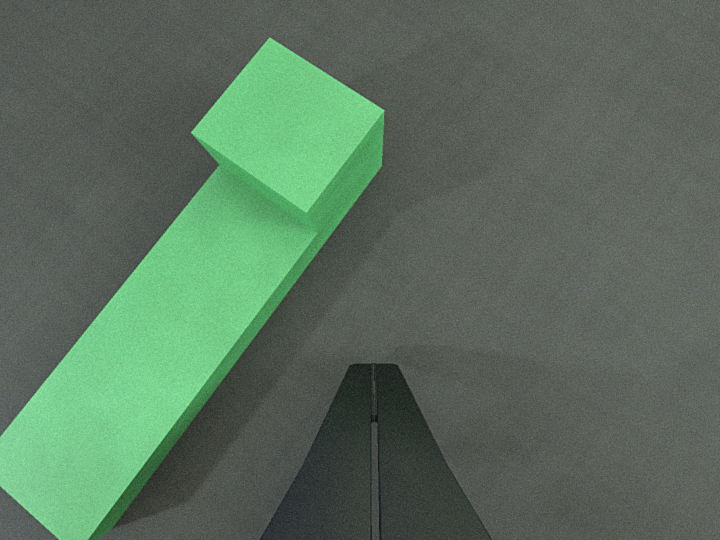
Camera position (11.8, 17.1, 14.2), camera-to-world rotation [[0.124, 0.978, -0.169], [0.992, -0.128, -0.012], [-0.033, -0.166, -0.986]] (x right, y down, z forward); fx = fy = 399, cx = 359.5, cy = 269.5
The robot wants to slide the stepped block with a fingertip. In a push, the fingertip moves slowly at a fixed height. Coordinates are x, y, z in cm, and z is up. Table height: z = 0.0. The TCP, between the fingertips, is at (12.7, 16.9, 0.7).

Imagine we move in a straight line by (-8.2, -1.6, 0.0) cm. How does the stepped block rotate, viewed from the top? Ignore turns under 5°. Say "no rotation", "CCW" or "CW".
CCW

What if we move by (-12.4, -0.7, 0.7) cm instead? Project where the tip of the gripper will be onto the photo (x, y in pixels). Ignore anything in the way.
(310, 22)
